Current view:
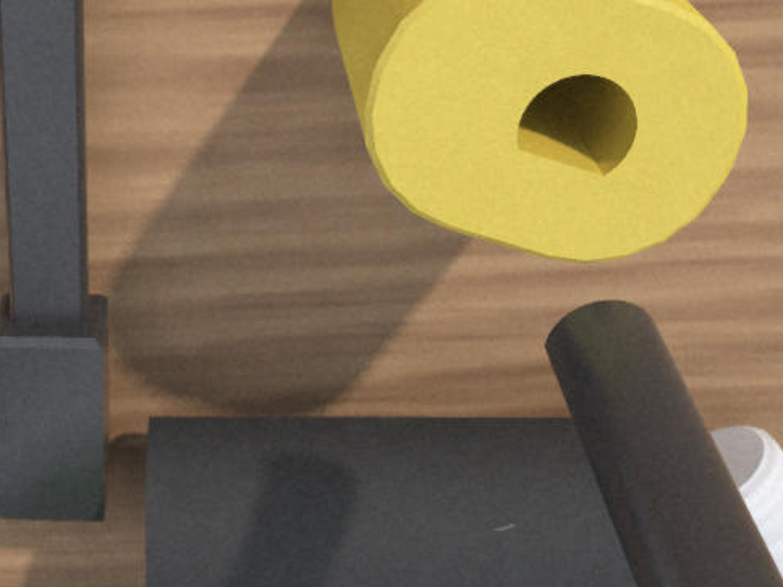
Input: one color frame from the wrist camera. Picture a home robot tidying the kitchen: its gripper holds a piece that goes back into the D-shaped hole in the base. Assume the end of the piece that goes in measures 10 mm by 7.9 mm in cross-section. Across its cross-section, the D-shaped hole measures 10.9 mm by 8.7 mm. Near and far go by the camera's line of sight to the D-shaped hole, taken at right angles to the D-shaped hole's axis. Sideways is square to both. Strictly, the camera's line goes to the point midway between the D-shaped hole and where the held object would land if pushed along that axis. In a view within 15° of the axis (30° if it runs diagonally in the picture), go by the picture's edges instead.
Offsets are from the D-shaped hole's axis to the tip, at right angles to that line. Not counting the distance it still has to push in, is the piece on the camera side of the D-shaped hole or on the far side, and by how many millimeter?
On the far side, 13.4 mm.

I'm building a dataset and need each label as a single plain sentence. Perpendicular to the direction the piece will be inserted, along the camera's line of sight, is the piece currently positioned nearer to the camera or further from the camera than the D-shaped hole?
It is positioned further from the camera.

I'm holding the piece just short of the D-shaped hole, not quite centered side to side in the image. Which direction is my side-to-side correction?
Rightward.

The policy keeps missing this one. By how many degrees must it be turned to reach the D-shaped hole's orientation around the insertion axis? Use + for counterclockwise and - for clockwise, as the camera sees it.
18°

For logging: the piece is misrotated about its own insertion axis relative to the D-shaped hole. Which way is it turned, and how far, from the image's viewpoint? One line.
clockwise 18 degrees

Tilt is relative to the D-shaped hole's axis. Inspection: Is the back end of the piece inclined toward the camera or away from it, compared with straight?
The back end is inclined 6° away from the camera.

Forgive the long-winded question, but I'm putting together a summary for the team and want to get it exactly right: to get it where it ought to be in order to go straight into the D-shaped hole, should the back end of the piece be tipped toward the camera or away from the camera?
Toward

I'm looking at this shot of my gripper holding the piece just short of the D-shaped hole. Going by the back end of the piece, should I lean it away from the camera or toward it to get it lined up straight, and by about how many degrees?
Toward the camera, 6°
